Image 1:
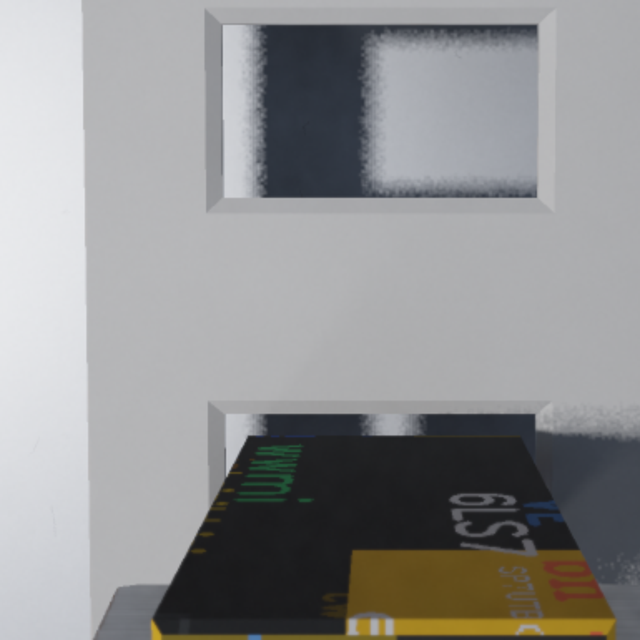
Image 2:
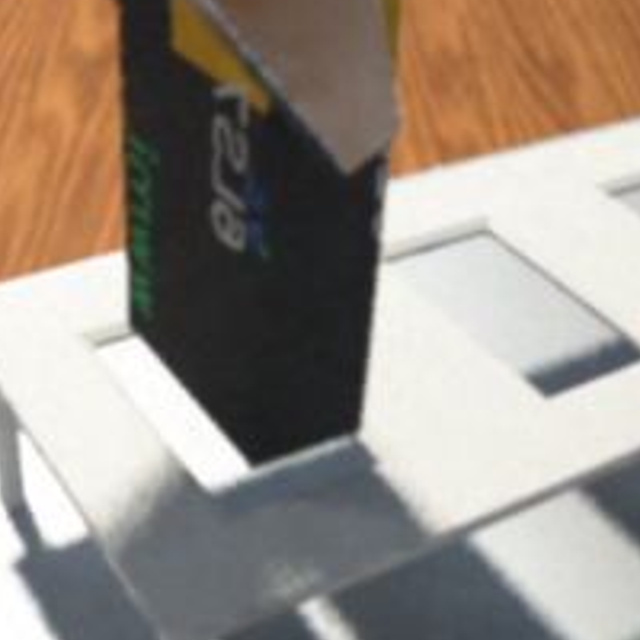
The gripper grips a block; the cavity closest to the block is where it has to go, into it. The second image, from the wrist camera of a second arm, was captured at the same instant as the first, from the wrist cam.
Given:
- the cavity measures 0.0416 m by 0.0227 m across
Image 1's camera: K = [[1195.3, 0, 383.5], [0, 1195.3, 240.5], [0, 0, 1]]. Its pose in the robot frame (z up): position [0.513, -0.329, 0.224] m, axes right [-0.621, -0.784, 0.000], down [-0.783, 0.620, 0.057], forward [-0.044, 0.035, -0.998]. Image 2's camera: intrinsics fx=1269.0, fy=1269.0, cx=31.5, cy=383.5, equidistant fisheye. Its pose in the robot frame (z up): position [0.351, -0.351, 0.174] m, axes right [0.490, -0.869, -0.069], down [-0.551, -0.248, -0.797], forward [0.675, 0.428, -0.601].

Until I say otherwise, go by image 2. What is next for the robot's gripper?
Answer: It's lined up and straight, so guide it straight in.

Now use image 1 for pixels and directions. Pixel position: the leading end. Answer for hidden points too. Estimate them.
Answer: (384, 496)

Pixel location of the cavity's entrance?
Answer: (380, 500)

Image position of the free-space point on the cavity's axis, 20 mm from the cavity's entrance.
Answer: (379, 547)

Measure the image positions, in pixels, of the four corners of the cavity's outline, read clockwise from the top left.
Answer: (222, 415), (537, 415), (536, 584), (224, 584)

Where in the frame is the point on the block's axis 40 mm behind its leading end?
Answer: (384, 606)

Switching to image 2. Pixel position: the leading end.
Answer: (238, 380)

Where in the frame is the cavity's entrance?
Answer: (229, 393)

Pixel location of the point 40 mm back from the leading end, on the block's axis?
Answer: (246, 110)

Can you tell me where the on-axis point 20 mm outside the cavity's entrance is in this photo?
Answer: (232, 268)

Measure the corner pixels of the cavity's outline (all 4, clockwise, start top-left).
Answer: (90, 337), (227, 297), (383, 456), (231, 512)

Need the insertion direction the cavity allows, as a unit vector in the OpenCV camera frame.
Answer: [0.07, 0.80, 0.60]

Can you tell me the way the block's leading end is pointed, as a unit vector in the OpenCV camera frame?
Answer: [0.07, 0.80, 0.60]

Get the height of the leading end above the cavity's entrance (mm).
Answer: 2.1 mm

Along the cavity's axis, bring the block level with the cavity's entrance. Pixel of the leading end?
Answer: (238, 393)

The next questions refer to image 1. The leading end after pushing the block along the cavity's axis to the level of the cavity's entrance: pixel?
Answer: (384, 492)
